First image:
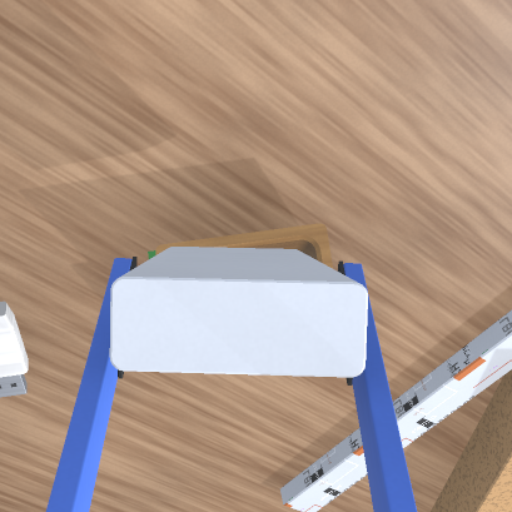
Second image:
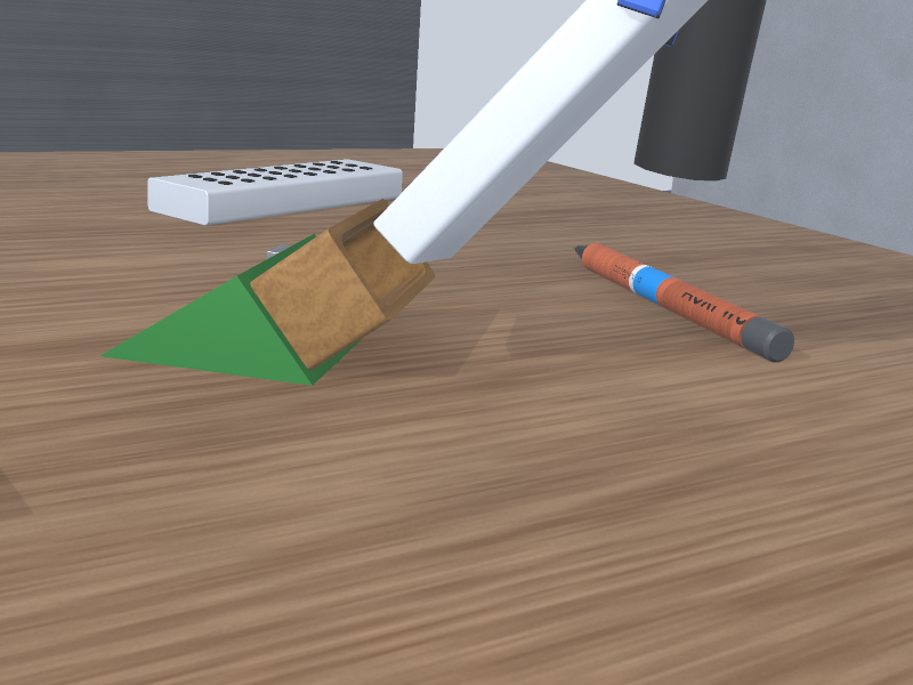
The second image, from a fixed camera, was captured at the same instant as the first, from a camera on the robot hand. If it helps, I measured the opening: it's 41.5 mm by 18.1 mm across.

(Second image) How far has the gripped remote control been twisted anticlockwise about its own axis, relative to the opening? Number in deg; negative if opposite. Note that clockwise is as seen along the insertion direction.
-9
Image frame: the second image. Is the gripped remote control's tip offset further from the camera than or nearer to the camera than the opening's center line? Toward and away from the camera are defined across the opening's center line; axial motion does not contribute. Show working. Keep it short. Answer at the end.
Tip at (413, 241), opening at (386, 255)
Gap along the axis ≈ 6.7 mm
Pushed straight in, it lands at (392, 255)
Its miss has a component of 5.4 px further from the camera
Scale that way ≈ 1.31 px/mm
Offset = 5.4 / 1.31 = 4.1 mm
Final answer: further
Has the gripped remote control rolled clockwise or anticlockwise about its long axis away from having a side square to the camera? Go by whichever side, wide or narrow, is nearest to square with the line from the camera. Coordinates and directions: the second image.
clockwise
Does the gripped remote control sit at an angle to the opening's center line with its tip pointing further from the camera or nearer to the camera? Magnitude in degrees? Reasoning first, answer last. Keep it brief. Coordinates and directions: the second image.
If it were straight, the gripped remote control would be seen about 72° from end-on
It's seen about 76° from end-on
Its tail end leans 76 - 72 = 4° further from the camera, so its tip points nearer to the camera
Final answer: nearer, 4°
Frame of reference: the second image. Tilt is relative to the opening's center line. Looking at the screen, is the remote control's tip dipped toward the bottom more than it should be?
Yes
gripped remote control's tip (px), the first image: (233, 272)
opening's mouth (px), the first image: (246, 278)
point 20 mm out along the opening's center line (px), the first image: (251, 267)
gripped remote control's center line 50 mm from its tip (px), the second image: (554, 98)
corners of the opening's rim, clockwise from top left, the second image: (340, 240), (388, 211), (425, 267), (383, 304)
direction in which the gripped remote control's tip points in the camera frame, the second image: [-0.69, 0.67, 0.28]
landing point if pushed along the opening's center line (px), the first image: (232, 276)
